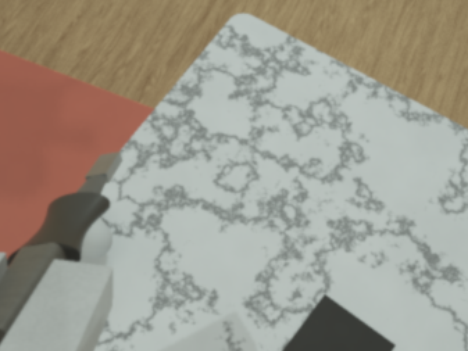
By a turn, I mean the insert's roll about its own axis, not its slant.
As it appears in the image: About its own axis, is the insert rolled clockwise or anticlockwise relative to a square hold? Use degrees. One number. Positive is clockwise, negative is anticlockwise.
-18
